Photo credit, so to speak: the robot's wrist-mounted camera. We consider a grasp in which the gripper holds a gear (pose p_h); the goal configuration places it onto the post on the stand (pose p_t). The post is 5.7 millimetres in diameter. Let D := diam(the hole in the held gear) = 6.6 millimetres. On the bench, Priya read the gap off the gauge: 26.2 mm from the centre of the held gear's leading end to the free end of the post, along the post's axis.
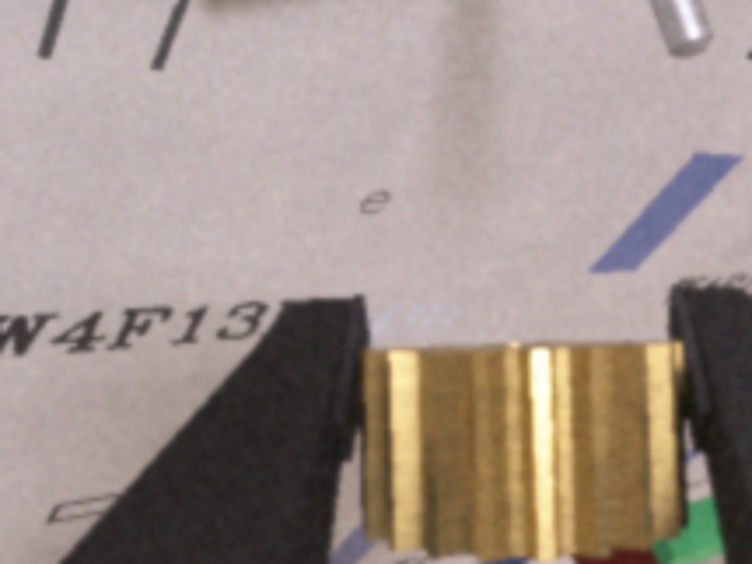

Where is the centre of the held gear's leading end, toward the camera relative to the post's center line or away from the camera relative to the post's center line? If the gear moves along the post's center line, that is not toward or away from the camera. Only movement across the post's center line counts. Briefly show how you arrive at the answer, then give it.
Leading end at (518, 346), post at (694, 53)
Gap along the axis ≈ 26.2 mm
Pushed straight on, it lands at (440, 114)
Its miss has a component of 33.5 px toward the camera
Scale that way ≈ 2.02 px/mm
Offset = 33.5 / 2.02 = 16.6 mm
Answer: toward

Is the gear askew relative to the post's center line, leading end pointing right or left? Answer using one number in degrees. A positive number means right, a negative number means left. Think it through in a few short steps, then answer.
Leading end at (518, 346)
10 mm back along its center line: (521, 441)
If it were straight, that would be at (549, 436)
The difference has a component of 27.6 px left
At about 9.42 px/mm, that's 27.6 / 9.42 = 2.9 mm
Its tail end leans asin(2.9 / 10) = 17° that way, so its leading end points right
Answer: 17
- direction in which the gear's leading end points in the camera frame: [-0.03, -1.00, 0.04]
